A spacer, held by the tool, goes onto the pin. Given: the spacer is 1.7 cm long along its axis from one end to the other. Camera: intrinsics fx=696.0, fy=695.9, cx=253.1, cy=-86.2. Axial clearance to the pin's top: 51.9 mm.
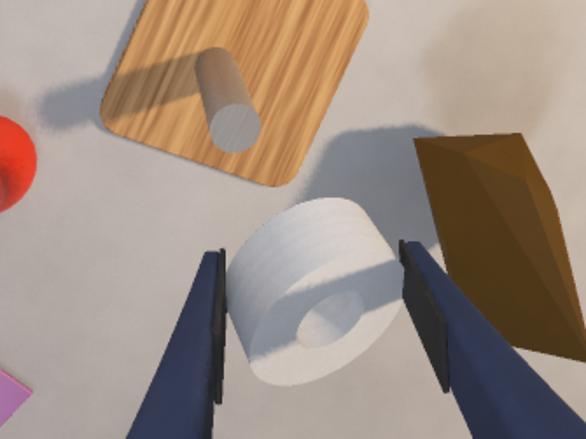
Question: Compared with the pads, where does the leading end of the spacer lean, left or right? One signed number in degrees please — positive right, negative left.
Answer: -22
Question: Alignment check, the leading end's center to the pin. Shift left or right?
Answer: left
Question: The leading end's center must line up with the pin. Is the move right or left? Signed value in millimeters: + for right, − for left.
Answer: -4.2
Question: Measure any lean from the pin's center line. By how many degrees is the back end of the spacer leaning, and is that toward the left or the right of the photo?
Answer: 8°, toward the right.
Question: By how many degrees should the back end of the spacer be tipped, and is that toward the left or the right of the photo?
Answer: 8°, toward the left.
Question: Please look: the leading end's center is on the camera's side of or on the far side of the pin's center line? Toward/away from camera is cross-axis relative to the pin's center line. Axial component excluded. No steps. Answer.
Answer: far side
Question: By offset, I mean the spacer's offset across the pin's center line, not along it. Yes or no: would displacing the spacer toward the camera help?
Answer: Yes
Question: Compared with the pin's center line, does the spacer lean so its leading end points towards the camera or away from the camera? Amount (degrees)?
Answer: 20° towards
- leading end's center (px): (298, 261)
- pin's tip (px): (235, 128)
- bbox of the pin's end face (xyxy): [209, 103, 261, 152]
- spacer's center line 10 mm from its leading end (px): (317, 295)
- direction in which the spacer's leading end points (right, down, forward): [-0.40, -0.40, 0.83]
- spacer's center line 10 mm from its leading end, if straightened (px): (308, 288)
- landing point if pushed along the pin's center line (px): (260, 159)
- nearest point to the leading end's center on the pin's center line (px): (266, 222)
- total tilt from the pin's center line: 22°
